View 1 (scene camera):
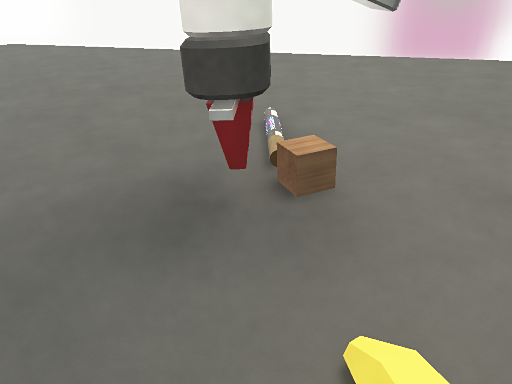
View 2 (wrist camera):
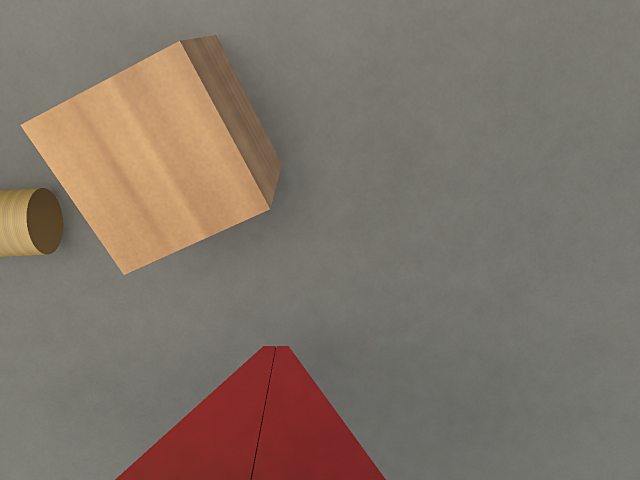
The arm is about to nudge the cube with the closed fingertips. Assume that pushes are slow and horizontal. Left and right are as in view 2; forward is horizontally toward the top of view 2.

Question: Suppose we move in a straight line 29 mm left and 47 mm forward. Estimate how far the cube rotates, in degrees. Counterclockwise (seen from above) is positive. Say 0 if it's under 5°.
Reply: -36
